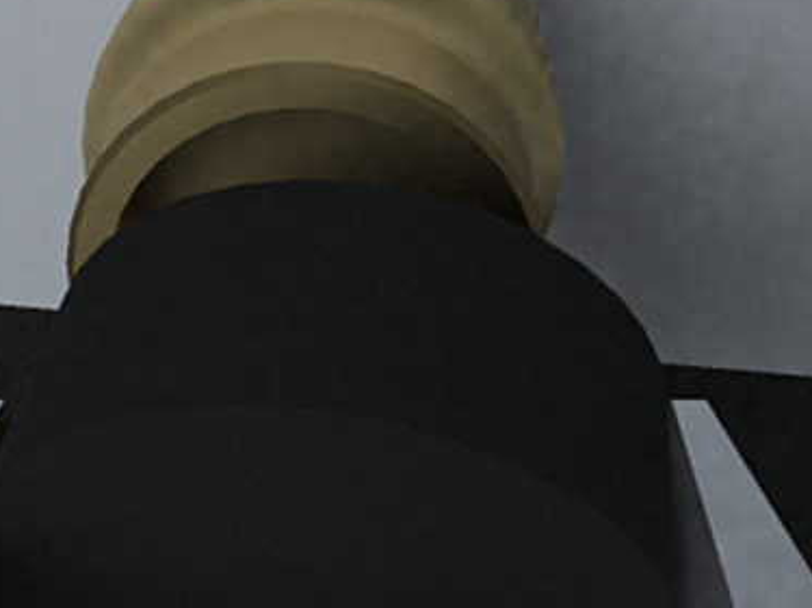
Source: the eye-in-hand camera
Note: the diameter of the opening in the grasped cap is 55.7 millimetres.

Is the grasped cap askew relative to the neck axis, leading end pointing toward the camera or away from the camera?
toward
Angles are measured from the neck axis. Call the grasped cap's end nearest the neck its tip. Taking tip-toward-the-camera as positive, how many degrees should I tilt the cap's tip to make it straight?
-17 degrees
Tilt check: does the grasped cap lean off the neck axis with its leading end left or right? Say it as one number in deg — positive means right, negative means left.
5
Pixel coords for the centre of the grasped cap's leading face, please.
[358, 395]
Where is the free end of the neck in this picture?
[307, 287]
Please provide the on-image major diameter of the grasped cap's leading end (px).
614 px
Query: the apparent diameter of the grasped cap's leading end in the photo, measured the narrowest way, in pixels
367 px
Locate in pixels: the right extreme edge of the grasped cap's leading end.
[658, 441]
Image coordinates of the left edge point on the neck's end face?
[74, 266]
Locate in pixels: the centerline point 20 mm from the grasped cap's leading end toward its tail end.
[325, 584]
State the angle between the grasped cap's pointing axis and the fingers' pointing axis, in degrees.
14°
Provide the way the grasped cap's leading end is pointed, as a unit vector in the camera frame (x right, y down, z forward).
[0.10, -0.65, 0.76]
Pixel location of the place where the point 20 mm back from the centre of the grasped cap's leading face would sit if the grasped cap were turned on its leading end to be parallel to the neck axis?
[349, 541]
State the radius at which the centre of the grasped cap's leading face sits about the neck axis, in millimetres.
6.5 mm
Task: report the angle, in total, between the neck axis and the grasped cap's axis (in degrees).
18°
